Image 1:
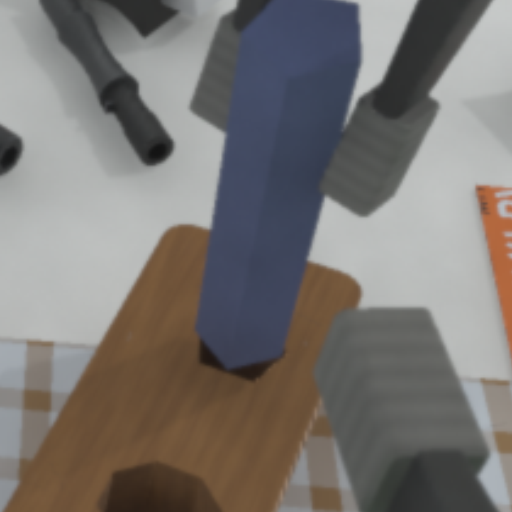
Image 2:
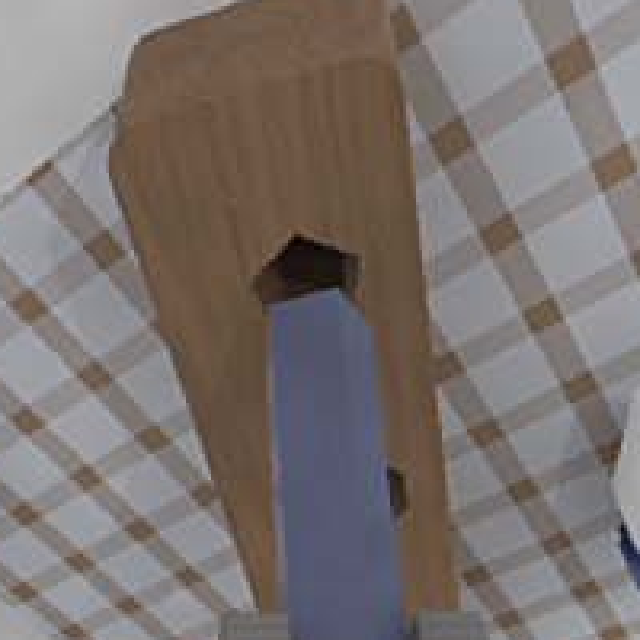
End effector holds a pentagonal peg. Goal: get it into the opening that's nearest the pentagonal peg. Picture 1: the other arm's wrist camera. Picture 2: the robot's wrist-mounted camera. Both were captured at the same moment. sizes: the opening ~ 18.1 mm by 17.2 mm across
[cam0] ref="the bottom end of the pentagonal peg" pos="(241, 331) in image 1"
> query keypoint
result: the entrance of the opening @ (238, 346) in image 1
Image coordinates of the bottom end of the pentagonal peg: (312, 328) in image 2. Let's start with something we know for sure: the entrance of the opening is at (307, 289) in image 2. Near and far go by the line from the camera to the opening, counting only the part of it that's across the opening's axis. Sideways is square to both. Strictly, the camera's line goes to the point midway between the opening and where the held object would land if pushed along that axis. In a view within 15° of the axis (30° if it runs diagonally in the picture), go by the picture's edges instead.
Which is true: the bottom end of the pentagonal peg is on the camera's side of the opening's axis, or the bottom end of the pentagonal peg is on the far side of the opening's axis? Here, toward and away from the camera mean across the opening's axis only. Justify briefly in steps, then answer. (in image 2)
Image 2: leading end at (312, 328), opening at (307, 289)
Image 1: leading end at (241, 331), opening at (238, 346)
Let g be the gap along the axis, d the offset away from image 2's camera, and s the offset to the right in image 2
s ≈ 0.6 mm
In image 2 it looks 6.0 mm out along the axis: 0.51 g + 0.86 d = 6.0
In image 1 it looks 3.0 mm out along the axis: 0.72 g - 0.67 d - 0.18 s = 3.0
Solving: g = 7.0 mm, d = 2.8 mm
Final answer: Far side

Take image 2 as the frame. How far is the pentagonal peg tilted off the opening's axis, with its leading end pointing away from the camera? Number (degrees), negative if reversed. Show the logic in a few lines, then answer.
If it were straight, the pentagonal peg would be seen about 33° from end-on
It's seen about 48° from end-on
Its tail end leans 48 - 33 = 15° away from the camera, so its leading end points towards the camera
Final answer: -15

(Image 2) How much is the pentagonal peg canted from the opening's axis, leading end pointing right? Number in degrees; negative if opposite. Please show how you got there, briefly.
Leading end at (312, 328)
50 mm back along its center line: (337, 604)
If it were straight, that would be at (323, 548)
The difference has a component of 11.9 px right
At about 7.5 px/mm, that's 11.9 / 7.5 = 1.6 mm
Its tail end leans asin(1.6 / 50) = 2° that way, so its leading end points left
Final answer: -2
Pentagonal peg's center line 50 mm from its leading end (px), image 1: (275, 178)
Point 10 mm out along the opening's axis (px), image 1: (248, 311)
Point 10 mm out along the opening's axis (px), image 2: (309, 324)
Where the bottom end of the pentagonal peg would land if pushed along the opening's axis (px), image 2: (311, 304)
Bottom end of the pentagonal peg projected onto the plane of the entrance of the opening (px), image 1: (235, 355)
